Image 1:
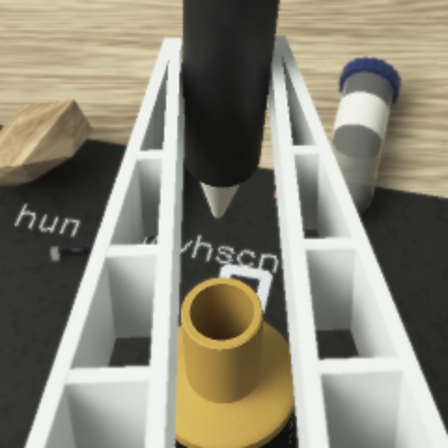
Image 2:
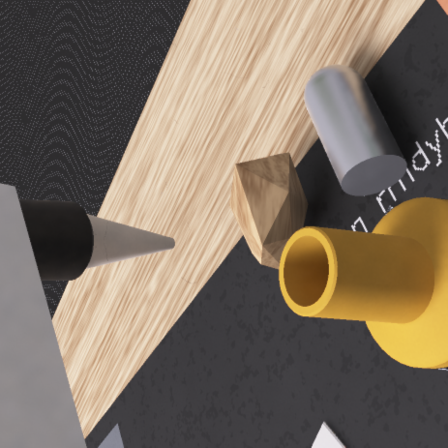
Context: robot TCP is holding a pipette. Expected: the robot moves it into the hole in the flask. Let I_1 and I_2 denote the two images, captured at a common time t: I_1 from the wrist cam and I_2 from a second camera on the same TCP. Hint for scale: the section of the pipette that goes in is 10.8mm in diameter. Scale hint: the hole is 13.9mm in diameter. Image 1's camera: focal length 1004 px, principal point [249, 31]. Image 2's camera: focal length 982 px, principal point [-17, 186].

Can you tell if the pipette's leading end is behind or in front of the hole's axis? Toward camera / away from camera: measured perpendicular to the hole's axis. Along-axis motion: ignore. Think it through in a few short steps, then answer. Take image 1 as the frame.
Image 1: leading end at [218, 213], hole at [221, 311]
Image 2: leading end at [171, 243], hole at [305, 270]
Let g be the gap along the axis, d the offset away from image 1's camera, and s the offset to the right in image 1
s ≈ 0.0 mm
In image 1 it looks 18.9 mm out along the axis: 0.53 g + 0.85 d = 18.9
In image 2 it looks 24.5 mm out along the axis: 0.8 g + 0.5 d - 0.34 s = 24.5
Solving: g = 27.4 mm, d = 5.1 mm
Answer: Behind
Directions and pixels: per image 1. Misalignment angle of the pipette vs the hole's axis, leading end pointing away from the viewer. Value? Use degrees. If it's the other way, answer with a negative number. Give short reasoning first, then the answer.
If it were straight, the pipette would be seen about 38° from end-on
It's seen about 27° from end-on
Its back end leans 38 - 27 = 11° toward the viewer, so its leading end points away from the viewer
Answer: 11
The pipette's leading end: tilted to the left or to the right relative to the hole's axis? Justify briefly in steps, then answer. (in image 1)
Leading end at [218, 213]
50 mm back along its center line: [227, 67]
If it were straight, that would be at [211, 27]
The difference has a component of 14.2 px to the right
At about 6.13 px/mm, that's 14.2 / 6.13 = 2.3 mm
Its back end leans asin(2.3 / 50) = 3° that way, so its leading end points to the left
Answer: Left
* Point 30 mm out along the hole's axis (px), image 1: [218, 226]
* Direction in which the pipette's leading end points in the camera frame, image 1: [-0.05, 0.61, 0.79]
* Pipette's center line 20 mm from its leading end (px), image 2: [84, 241]
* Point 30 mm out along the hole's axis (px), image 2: [170, 258]
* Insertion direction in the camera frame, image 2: [0.94, 0.11, 0.32]
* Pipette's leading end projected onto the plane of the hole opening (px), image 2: [293, 255]
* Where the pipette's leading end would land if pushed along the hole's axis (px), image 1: [221, 291]
